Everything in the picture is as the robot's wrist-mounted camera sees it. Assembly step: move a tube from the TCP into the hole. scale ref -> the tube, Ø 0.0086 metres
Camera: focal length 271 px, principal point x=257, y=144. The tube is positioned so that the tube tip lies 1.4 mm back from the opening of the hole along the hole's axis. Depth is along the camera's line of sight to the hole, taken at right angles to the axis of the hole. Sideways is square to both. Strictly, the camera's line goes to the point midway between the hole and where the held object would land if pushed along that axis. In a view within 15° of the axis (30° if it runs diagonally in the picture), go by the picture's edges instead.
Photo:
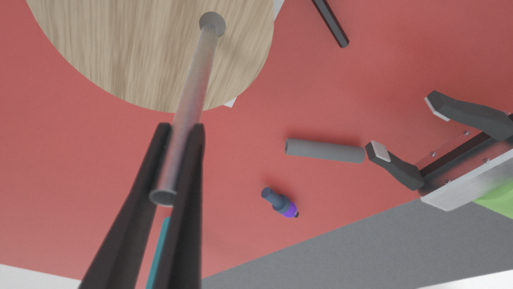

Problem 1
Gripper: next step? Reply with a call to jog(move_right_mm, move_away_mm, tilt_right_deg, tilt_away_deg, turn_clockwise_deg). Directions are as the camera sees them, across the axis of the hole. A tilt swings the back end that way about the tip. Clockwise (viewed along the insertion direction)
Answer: jog(0.1, -3.2, 0, 0, 0)
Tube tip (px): x=210, y=32
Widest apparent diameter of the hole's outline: 29 px
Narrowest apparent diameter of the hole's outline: 25 px
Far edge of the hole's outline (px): x=209, y=37
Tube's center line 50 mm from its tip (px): x=193, y=94
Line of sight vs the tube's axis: 27°
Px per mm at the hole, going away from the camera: 2.0
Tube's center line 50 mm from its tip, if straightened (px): x=193, y=94
